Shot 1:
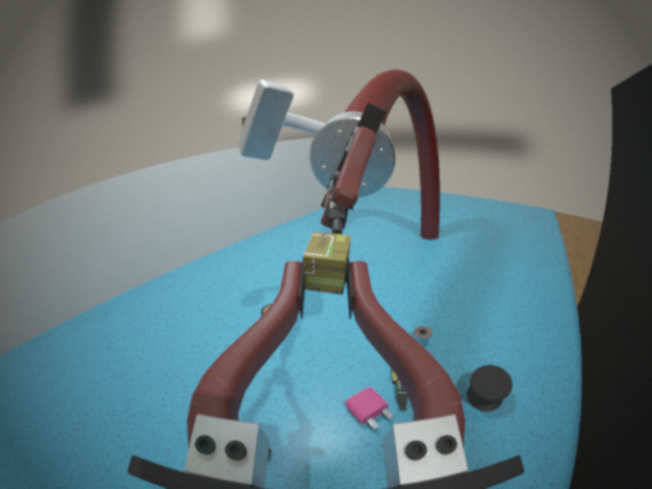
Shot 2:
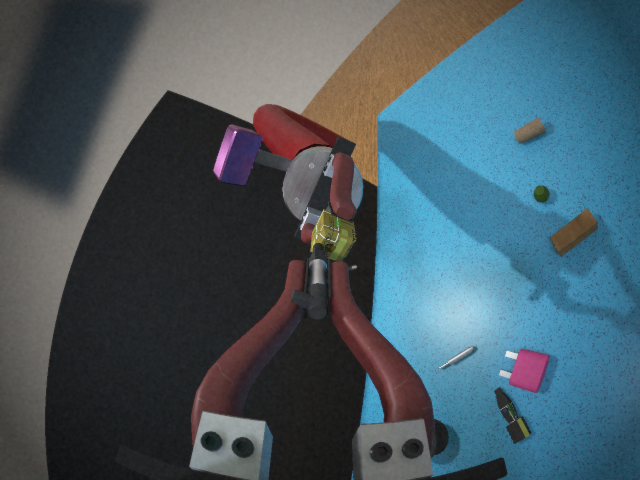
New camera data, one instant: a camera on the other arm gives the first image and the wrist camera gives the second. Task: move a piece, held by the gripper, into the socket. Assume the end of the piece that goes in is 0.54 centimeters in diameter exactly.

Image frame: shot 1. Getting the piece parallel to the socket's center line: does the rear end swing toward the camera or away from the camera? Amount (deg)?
Away, 1 degree
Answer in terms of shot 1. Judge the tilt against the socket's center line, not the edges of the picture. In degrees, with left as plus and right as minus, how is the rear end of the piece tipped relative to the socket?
+9°
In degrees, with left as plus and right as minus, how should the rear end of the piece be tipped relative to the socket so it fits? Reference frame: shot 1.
-9°
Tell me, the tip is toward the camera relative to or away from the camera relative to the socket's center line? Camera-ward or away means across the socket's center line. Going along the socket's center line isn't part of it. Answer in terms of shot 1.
Toward
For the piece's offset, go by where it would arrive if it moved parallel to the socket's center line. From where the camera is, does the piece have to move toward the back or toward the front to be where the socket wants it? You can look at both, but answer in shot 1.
back
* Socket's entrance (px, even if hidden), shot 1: (333, 245)
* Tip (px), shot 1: (337, 233)
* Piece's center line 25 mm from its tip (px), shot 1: (337, 207)
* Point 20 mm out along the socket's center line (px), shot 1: (339, 224)
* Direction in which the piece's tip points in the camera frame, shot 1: [-0.04, 0.61, -0.79]
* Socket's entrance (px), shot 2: (330, 248)
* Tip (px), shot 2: (318, 247)
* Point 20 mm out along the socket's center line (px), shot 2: (330, 274)
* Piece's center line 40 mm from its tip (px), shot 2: (317, 295)
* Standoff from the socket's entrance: 0.6 mm
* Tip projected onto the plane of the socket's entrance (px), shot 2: (318, 246)
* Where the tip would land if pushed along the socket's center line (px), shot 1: (336, 234)
